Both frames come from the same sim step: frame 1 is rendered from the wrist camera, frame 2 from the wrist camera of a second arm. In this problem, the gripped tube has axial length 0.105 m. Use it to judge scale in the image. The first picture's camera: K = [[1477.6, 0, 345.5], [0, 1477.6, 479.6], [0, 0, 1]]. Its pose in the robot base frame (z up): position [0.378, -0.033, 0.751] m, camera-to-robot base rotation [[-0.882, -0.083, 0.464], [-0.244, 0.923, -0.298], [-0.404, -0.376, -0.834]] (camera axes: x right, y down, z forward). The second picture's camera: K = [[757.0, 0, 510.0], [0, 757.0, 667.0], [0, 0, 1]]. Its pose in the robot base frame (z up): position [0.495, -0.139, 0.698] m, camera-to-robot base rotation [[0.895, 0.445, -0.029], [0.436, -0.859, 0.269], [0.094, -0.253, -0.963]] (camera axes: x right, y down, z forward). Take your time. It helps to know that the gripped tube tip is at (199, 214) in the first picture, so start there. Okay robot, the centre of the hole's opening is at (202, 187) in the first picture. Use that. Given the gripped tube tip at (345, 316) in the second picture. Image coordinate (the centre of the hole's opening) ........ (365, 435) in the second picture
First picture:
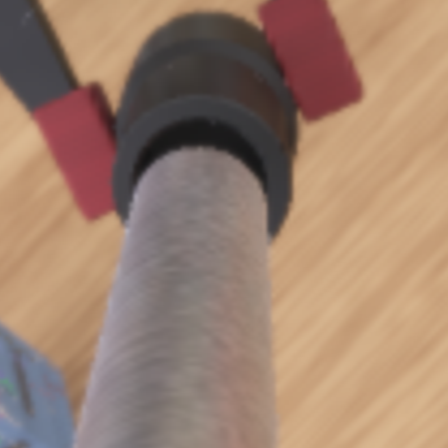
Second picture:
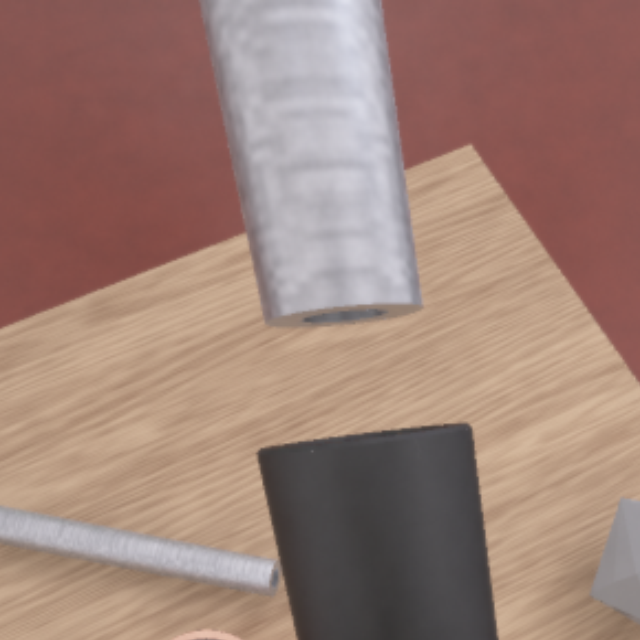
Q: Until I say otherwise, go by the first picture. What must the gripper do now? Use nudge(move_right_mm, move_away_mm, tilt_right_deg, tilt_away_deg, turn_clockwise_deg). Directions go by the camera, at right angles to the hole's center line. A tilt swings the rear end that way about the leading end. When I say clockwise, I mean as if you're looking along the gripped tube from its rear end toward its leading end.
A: nudge(0.0, 0.0, 0, 0, 0)
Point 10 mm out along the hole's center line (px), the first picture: (199, 213)
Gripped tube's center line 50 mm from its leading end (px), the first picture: (181, 407)
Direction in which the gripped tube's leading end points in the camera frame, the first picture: [-0.06, -0.45, 0.89]
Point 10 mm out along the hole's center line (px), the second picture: (345, 320)
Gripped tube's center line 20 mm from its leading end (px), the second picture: (299, 46)
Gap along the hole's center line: 10.3 mm
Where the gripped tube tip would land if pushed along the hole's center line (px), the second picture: (365, 435)
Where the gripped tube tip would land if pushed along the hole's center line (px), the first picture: (202, 187)
